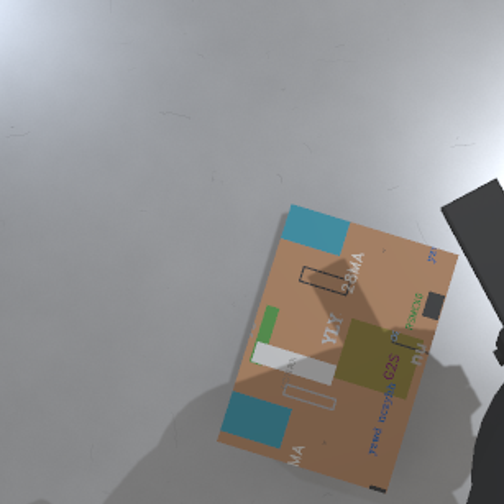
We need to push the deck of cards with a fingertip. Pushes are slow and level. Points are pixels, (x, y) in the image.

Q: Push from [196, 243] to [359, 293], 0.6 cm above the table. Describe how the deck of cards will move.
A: It slides, and turns clockwise by about 35° (seen from above).
